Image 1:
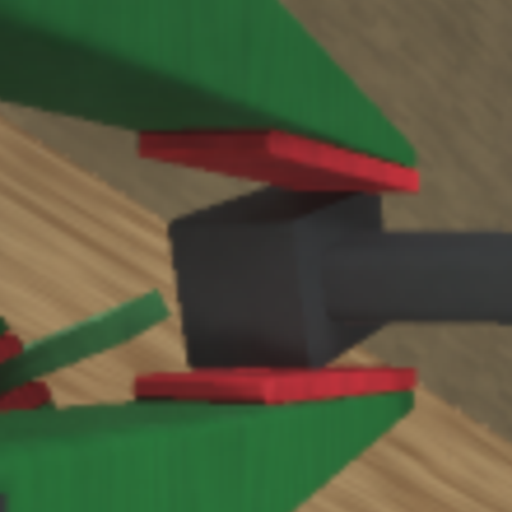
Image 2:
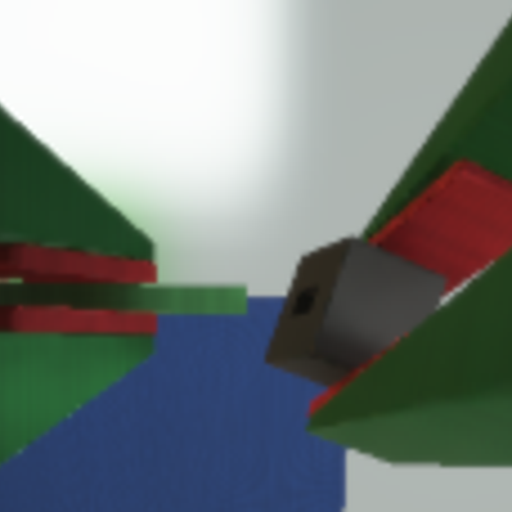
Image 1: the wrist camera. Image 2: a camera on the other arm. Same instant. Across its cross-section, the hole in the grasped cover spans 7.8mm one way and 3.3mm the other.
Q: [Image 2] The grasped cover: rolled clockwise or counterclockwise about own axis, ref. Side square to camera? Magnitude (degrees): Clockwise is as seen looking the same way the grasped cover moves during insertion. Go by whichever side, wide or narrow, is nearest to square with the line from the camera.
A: clockwise, 11°
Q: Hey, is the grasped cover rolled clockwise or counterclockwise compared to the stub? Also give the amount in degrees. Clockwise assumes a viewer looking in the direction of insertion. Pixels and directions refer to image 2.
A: clockwise, 4°
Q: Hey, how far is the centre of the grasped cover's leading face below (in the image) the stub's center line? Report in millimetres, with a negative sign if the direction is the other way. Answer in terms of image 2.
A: 0.0
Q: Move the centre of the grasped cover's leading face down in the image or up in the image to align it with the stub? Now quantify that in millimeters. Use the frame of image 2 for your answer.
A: 0.0 mm
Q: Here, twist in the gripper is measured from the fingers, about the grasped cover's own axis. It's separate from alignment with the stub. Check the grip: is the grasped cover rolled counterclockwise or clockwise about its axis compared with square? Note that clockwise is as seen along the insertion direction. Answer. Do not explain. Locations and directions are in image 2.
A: counterclockwise
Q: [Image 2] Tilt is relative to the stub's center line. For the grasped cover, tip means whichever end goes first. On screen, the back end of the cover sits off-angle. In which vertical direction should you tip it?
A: Up
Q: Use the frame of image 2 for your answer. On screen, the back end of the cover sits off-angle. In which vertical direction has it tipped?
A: Down
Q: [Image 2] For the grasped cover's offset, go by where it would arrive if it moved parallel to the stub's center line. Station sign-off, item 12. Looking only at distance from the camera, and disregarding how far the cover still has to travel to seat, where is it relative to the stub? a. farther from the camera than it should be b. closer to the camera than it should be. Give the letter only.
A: a
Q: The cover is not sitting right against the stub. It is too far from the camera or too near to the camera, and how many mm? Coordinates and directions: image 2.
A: Too far from the camera, by 3.3 mm.
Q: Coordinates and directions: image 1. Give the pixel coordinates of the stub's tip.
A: (142, 314)
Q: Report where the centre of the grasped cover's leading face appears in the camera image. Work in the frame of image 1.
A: (228, 274)
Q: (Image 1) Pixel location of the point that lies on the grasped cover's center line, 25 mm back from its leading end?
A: (481, 276)
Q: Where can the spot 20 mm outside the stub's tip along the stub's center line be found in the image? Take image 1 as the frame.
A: (316, 241)
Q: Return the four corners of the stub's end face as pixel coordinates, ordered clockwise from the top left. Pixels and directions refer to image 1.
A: (111, 313), (157, 288), (172, 315), (127, 341)
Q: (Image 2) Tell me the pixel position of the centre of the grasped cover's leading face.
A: (304, 301)
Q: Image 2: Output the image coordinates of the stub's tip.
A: (238, 300)
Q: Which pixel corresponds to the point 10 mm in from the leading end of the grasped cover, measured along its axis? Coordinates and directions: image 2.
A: (383, 334)
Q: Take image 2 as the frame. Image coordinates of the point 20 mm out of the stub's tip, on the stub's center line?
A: (415, 302)
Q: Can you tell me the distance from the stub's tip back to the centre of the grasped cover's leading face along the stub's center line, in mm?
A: 8.1 mm
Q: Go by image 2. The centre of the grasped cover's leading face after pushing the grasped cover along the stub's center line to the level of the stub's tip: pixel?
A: (232, 300)
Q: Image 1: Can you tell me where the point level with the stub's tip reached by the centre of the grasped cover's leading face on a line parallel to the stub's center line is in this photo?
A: (161, 302)
